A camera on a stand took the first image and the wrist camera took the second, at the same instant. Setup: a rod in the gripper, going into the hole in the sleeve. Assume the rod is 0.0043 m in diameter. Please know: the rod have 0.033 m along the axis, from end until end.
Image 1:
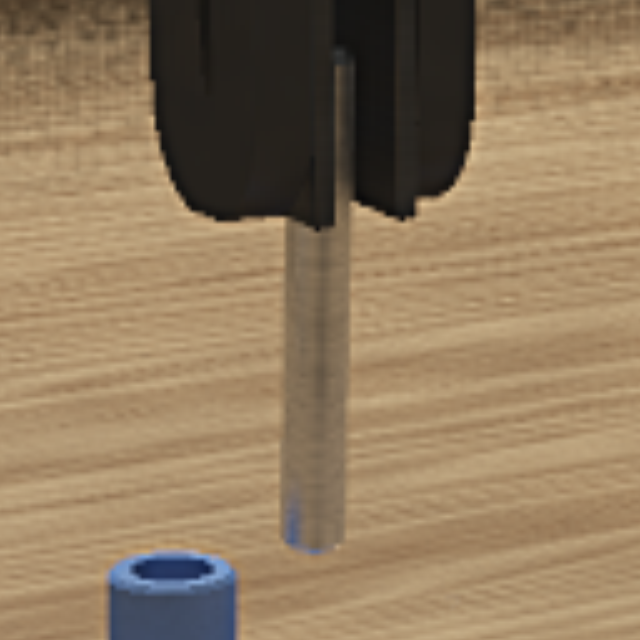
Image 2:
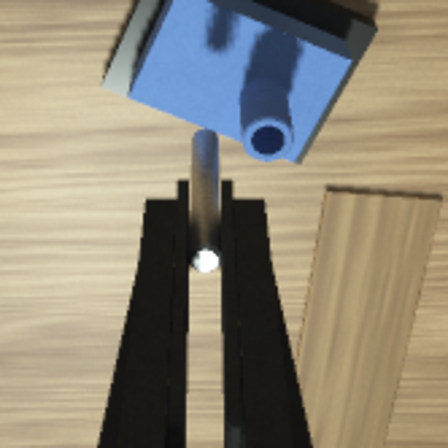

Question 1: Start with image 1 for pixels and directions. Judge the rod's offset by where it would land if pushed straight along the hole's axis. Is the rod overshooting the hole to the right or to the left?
right
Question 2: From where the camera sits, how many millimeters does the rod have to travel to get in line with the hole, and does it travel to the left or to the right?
9.1 mm, to the left
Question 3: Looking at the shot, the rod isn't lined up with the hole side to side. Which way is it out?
Right
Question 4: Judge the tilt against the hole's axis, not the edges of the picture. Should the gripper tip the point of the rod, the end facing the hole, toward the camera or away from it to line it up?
Toward the camera
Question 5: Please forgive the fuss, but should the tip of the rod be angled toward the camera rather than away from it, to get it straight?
Yes
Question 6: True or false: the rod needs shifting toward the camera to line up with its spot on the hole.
True
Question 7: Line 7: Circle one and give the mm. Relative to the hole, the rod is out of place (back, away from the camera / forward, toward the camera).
Back, away from the camera, 4.2 mm
